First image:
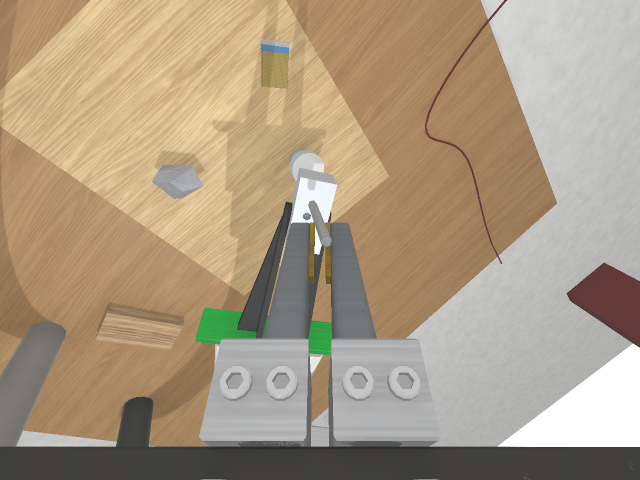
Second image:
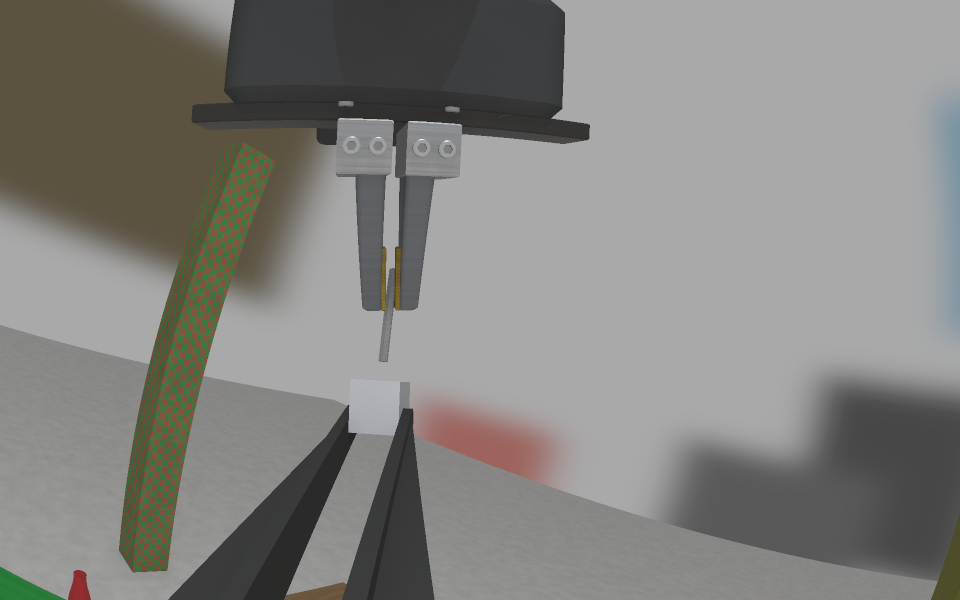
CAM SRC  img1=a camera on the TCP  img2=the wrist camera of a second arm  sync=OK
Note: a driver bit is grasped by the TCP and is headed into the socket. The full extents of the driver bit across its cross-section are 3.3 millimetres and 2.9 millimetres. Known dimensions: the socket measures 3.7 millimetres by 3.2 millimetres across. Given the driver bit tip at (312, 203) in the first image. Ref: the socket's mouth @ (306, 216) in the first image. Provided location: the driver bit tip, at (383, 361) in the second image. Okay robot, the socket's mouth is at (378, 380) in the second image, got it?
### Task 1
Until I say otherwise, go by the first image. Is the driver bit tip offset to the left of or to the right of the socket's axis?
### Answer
Right
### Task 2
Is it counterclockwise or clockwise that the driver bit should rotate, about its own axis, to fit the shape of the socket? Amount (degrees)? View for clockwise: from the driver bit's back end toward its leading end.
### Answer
Can't tell exactly from this view: probably between 19° clockwise and 12° counterclockwise. I'd look again from closer, or from another side.
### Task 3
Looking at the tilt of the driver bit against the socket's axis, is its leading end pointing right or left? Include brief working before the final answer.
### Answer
Leading end at (312, 203)
30 mm back along its center line: (325, 238)
If it were straight, that would be at (319, 238)
The difference has a component of 5.6 px right
At about 3.38 px/mm, that's 5.6 / 3.38 = 1.7 mm
Its back end leans asin(1.7 / 30) = 3° that way, so its leading end points left
Answer: Left
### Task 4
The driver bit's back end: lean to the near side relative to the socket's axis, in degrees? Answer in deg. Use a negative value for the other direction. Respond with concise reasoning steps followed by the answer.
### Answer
Leading end at (312, 203)
30 mm back along its center line: (325, 238)
If it were straight, that would be at (319, 238)
The difference has a component of 0.9 px to the far side
At about 3.03 px/mm, that's 0.9 / 3.03 = 0.3 mm
Its back end leans asin(0.3 / 30) = 1° that way, so its leading end points to the near side
Answer: -1
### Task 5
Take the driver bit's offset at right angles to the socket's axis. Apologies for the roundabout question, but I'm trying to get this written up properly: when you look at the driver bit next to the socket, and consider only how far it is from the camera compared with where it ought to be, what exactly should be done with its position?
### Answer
Move it farther from the camera
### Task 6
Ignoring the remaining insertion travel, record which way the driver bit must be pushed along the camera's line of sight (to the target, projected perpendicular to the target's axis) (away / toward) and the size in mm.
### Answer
Away, 7.4 mm
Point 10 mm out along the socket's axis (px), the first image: (308, 226)
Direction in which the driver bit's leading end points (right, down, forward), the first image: [-0.15, -0.44, 0.89]
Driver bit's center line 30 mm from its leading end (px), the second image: (392, 277)
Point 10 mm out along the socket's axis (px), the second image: (379, 350)
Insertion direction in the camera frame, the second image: [-0.03, 0.98, -0.17]
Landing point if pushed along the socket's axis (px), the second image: (382, 380)
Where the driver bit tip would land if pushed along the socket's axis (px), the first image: (311, 198)
